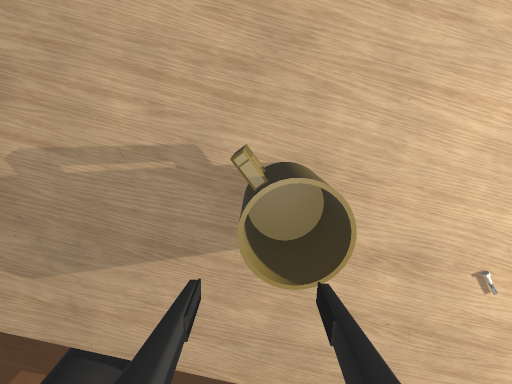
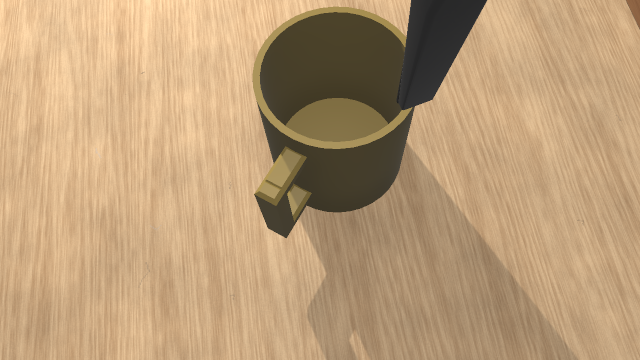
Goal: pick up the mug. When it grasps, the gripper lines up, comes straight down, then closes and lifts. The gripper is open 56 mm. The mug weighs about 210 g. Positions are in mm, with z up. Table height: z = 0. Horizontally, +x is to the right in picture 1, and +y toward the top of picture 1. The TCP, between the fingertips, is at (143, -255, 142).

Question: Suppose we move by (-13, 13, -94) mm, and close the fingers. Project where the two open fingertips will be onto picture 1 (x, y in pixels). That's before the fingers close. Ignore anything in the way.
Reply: (206, 209) and (276, 211)

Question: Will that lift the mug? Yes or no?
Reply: Yes
